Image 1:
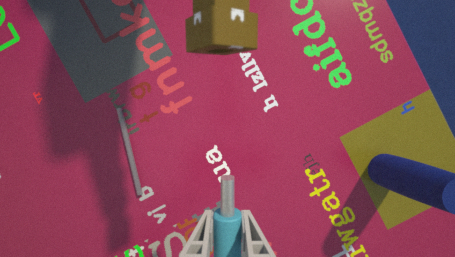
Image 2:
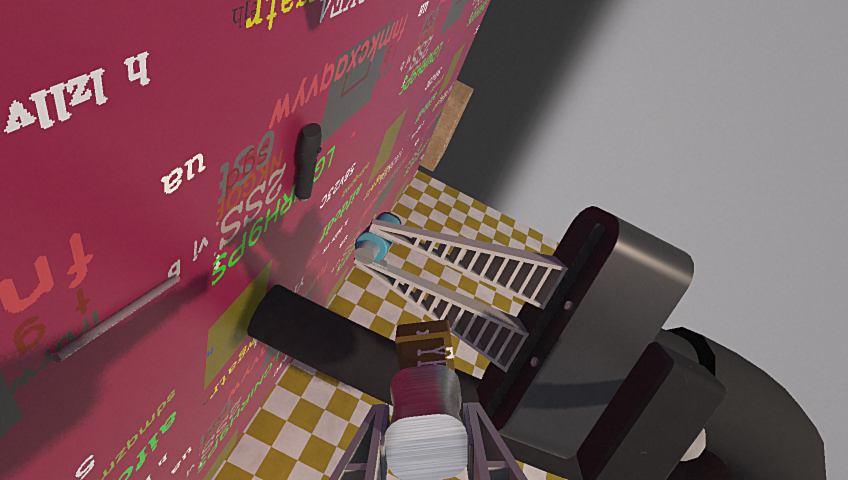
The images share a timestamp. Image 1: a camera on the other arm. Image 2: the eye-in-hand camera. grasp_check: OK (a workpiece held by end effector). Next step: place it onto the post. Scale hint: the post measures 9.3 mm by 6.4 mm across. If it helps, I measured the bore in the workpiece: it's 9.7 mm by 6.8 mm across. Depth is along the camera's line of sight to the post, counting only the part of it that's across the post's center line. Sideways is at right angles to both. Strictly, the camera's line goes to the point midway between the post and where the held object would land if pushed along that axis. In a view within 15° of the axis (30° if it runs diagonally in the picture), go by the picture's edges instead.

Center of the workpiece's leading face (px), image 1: (220,51)
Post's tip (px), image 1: (227,177)
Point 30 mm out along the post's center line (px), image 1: (227,112)
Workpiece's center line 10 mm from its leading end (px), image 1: (220,16)
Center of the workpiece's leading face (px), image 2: (425,341)
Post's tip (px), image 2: (364,256)
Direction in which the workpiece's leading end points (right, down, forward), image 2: [-0.01, -0.25, 0.97]
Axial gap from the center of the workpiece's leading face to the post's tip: 49.9 mm
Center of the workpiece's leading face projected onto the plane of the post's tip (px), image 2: (431,294)
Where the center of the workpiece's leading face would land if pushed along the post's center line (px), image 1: (220,209)
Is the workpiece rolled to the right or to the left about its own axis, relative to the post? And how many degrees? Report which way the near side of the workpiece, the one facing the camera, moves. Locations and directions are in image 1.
33.3° right
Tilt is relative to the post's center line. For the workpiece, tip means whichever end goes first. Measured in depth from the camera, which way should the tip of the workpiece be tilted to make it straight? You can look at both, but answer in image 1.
Toward the camera
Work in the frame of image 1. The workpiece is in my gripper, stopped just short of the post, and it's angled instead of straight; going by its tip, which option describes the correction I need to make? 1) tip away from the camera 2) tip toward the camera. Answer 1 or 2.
2
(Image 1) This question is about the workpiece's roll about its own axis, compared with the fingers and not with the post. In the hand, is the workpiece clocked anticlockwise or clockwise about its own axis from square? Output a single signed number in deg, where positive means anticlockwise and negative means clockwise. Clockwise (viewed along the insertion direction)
6.1
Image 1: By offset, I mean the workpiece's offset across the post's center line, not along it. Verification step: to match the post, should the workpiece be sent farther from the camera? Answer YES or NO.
YES
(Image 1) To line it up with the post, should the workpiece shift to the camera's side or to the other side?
the other side
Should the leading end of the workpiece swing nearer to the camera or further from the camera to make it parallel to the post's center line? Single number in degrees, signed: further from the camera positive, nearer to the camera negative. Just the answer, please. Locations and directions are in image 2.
0.4
